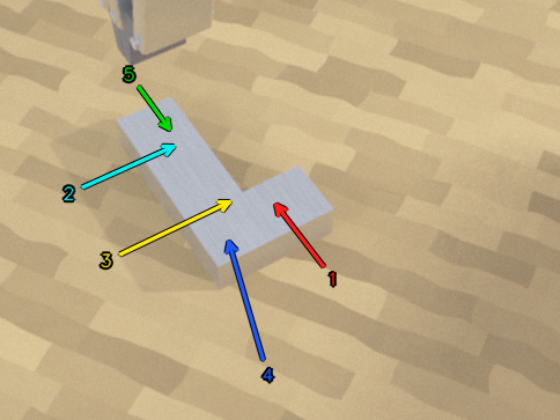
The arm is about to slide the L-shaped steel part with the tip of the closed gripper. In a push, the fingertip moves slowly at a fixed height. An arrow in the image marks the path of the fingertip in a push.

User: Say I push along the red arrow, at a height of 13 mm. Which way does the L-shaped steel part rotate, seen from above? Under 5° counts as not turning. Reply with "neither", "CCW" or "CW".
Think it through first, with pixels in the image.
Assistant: The push goes from (323, 266) to (276, 205).
In the image, it goes mostly up.
The center of mass is at (215, 194). Projected to the push's height, it's at (215, 188).
The push's line passes right of the center of mass.
Pushing up, right of the center of mass, turns it counterclockwise.
Answer: CCW
